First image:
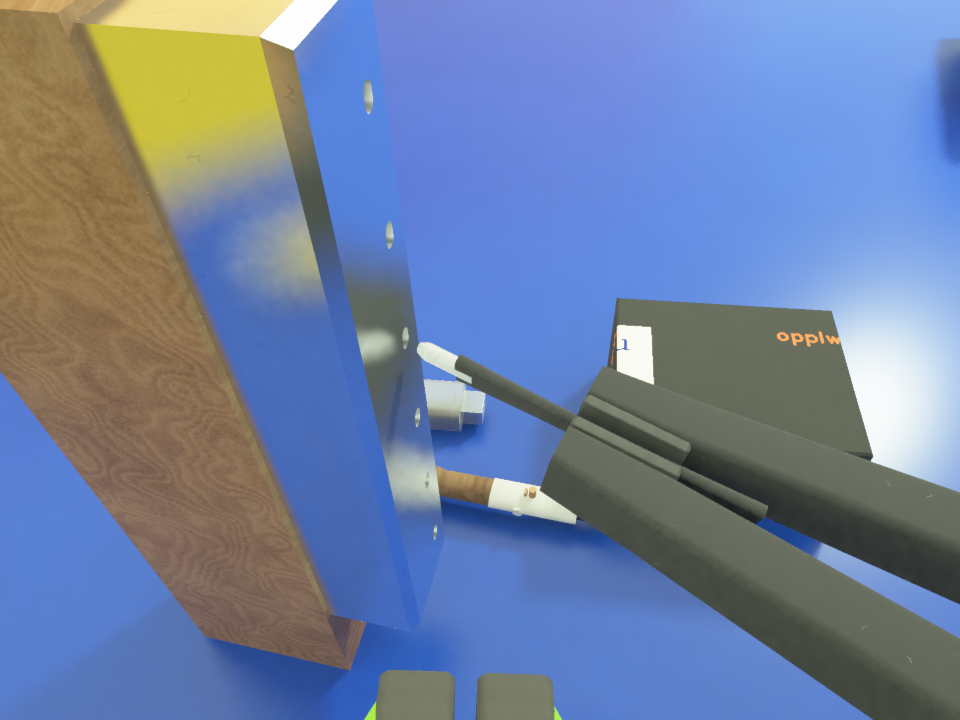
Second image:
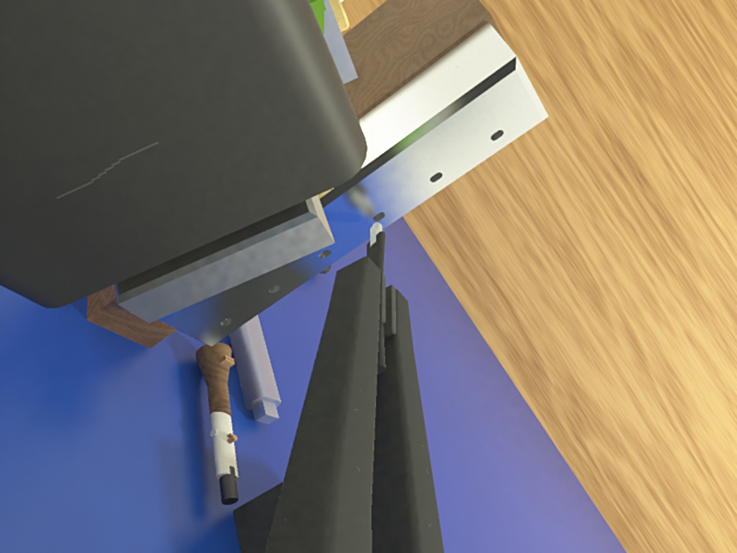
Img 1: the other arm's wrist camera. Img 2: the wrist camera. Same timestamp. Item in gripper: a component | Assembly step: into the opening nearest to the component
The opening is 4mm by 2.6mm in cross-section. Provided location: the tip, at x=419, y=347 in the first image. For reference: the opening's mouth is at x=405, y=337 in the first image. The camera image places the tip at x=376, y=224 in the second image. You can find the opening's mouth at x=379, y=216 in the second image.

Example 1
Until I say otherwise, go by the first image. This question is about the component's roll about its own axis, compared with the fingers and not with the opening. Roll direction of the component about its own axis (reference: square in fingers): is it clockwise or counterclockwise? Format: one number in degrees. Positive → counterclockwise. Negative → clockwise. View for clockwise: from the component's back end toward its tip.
17
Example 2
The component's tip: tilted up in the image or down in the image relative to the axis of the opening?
up
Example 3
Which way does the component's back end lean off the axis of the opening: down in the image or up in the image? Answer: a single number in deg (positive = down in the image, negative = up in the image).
17
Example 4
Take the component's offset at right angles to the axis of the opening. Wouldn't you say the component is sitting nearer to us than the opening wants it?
No
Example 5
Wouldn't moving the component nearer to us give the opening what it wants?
Yes
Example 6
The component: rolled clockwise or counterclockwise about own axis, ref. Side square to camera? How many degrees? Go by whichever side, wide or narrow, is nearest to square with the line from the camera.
clockwise, 20°
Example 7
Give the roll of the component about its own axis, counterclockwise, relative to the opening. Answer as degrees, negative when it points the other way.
17
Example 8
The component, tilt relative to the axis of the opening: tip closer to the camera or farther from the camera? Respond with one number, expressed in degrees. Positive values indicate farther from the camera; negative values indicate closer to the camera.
3
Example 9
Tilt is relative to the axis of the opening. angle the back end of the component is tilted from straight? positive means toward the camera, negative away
+3°
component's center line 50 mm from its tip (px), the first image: x=716, y=496
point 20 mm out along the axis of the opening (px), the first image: x=530, y=356
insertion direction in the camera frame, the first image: [-0.97, -0.14, 0.17]
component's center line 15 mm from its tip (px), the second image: x=375, y=257
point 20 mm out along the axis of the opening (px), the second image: x=398, y=264
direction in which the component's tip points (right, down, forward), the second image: [0.02, -0.66, 0.75]
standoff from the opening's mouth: 2.2 mm
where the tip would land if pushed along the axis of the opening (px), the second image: x=374, y=219
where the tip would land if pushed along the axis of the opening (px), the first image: x=406, y=345
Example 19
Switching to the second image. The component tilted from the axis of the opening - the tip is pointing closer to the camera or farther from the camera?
farther
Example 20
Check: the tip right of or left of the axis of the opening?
left
